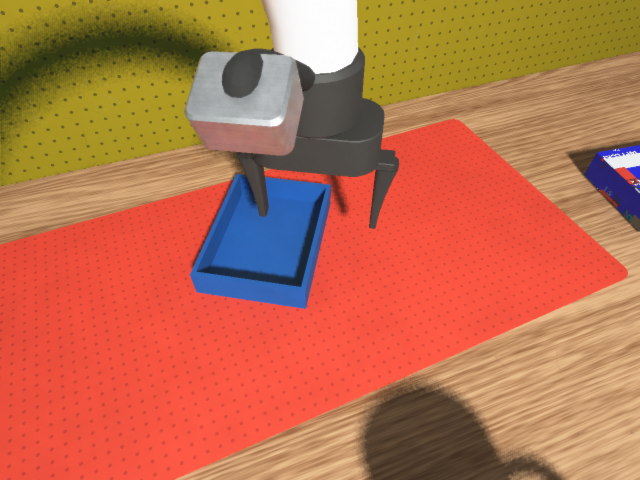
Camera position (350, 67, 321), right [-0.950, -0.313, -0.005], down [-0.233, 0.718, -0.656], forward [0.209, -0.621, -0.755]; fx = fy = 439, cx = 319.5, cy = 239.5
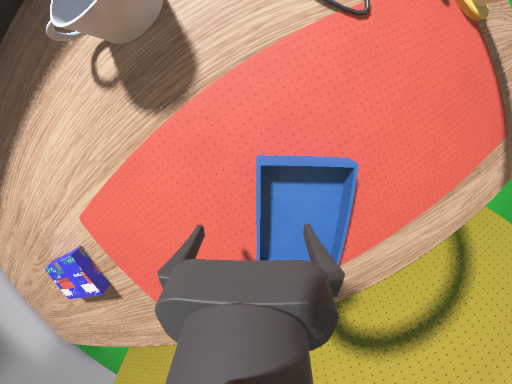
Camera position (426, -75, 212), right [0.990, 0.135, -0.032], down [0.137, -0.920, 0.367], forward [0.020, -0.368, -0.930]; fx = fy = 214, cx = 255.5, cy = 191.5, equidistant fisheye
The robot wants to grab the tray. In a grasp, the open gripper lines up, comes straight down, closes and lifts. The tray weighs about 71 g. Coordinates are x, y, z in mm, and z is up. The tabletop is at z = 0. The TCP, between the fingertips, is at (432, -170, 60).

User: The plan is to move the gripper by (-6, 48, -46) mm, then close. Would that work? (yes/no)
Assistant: no

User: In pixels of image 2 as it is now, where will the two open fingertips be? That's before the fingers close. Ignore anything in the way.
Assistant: (212, 162) and (300, 160)
